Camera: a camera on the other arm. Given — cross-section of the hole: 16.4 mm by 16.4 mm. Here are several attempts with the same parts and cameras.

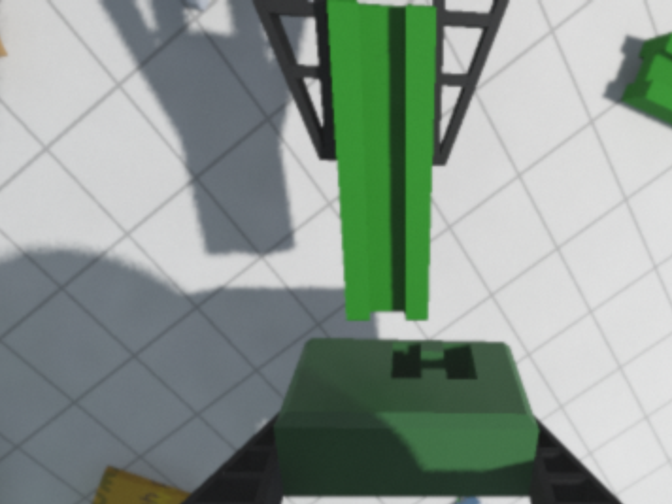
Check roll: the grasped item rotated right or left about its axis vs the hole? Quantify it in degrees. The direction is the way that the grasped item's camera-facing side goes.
Right, 4.0 degrees

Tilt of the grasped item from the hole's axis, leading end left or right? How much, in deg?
0.0 degrees

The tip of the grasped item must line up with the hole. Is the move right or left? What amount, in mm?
Right, 9.1 mm

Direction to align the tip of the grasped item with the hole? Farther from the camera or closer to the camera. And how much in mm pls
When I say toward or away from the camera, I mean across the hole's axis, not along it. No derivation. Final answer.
Closer, 2.1 mm

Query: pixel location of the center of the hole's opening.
(432, 360)

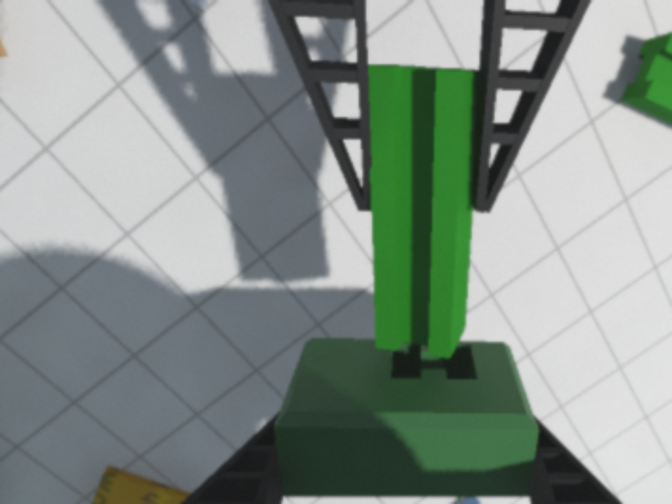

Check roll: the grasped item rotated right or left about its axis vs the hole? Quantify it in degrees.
Left, 16.1 degrees

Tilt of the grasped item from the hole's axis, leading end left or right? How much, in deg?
0.0 degrees

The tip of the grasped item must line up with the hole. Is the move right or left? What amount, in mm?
Right, 2.2 mm

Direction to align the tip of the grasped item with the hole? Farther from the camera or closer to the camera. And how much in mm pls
Closer, 3.4 mm

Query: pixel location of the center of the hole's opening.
(432, 360)

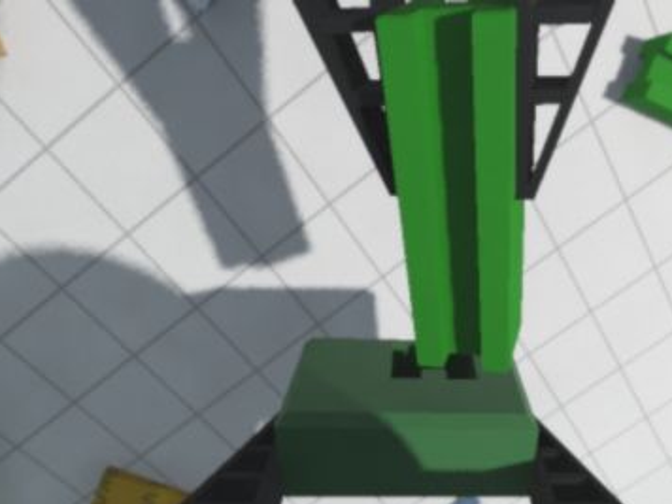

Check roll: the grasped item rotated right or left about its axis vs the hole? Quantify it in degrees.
Left, 16.7 degrees

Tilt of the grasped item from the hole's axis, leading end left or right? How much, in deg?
Right, 6.0 degrees

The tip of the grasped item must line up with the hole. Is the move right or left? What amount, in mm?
Left, 6.9 mm

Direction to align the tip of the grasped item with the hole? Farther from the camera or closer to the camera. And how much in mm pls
Farther, 14.4 mm

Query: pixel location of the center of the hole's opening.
(432, 360)

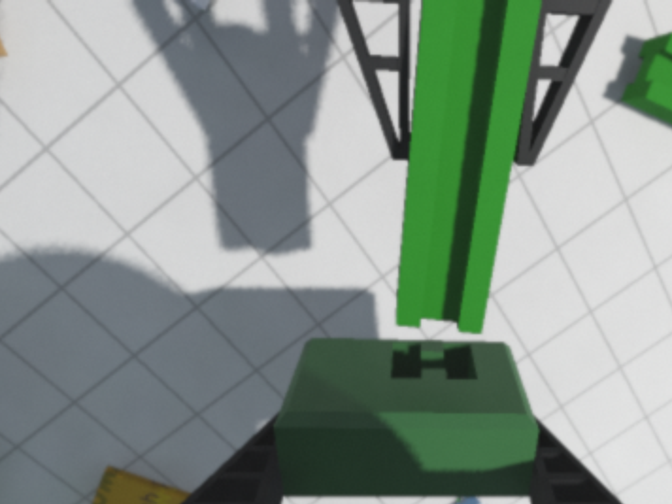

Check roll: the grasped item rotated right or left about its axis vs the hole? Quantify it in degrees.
Right, 0.5 degrees

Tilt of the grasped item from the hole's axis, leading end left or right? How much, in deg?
Left, 5.1 degrees

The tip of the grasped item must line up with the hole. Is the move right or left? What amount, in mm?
Left, 0.5 mm

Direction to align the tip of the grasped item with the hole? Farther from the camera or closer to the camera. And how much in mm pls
Farther, 5.8 mm

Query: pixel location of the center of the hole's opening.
(432, 360)

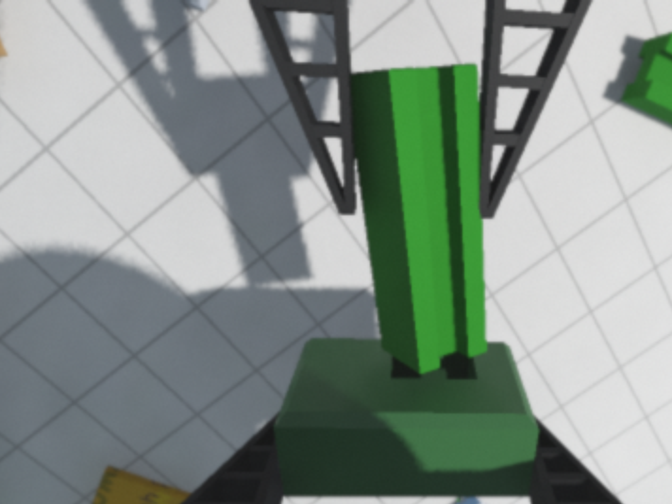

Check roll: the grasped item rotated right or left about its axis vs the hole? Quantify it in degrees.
Right, 30.1 degrees

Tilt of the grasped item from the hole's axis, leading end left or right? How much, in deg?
Right, 6.4 degrees

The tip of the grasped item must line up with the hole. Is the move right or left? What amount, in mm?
Left, 0.1 mm

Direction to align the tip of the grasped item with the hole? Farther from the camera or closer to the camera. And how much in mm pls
Farther, 2.2 mm

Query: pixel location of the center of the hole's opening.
(432, 360)

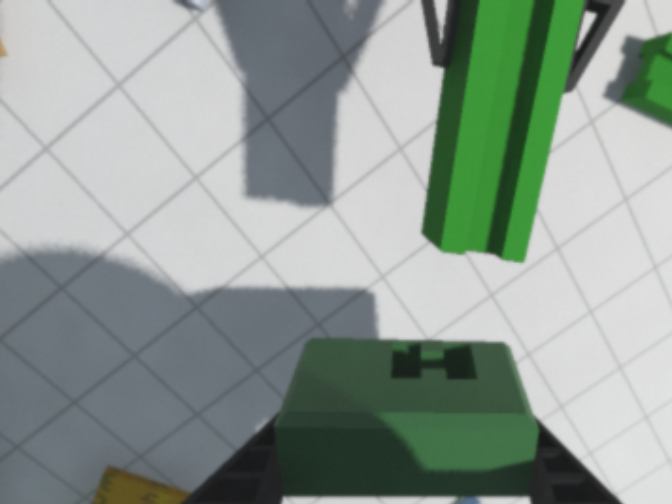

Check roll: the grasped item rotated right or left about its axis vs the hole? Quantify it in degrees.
Right, 11.1 degrees

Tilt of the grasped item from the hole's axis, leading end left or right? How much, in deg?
Left, 7.0 degrees

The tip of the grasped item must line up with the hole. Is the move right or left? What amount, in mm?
Left, 6.0 mm

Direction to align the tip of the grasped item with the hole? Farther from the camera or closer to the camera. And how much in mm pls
Farther, 2.2 mm

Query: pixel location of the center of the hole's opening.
(432, 360)

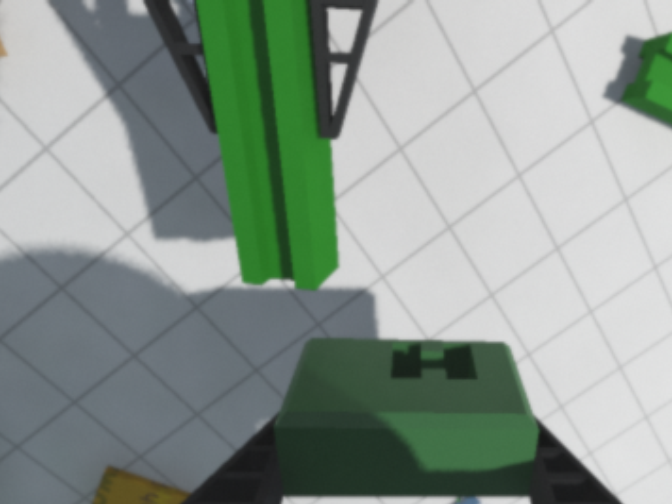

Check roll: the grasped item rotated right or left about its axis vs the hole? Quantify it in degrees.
Left, 11.4 degrees

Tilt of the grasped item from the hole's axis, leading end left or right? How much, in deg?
0.0 degrees

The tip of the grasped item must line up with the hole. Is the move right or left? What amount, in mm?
Right, 27.0 mm

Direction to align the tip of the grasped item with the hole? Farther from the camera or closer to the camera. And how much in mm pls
Closer, 15.4 mm

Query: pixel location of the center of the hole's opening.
(432, 360)

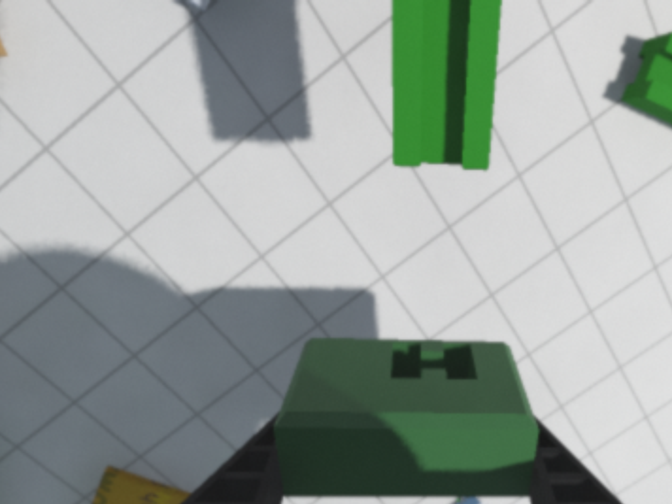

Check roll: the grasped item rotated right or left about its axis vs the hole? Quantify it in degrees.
0.0 degrees

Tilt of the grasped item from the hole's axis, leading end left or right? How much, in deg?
0.0 degrees

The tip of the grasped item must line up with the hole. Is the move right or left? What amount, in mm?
0.0 mm

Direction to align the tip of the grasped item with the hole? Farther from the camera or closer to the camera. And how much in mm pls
0.0 mm

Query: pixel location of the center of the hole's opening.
(432, 360)
